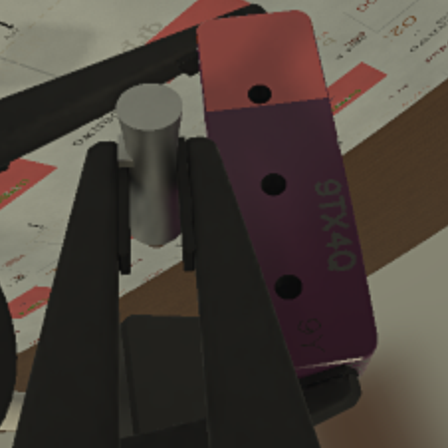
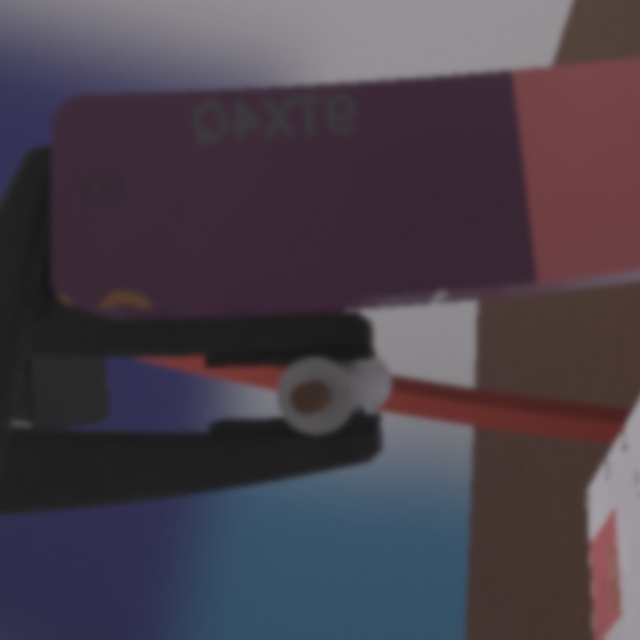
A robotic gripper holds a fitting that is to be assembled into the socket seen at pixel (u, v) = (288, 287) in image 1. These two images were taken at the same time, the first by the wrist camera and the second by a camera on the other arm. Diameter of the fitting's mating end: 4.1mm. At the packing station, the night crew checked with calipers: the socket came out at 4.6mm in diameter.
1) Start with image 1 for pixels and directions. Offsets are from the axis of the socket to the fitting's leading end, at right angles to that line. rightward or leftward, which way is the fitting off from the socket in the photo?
leftward
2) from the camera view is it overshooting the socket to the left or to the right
to the left
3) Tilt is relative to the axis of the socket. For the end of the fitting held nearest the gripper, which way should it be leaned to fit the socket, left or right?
left
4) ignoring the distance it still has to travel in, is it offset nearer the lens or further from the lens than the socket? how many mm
further from the lens, 10 mm
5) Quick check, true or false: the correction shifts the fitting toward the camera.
True
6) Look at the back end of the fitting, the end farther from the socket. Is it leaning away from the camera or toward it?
Away
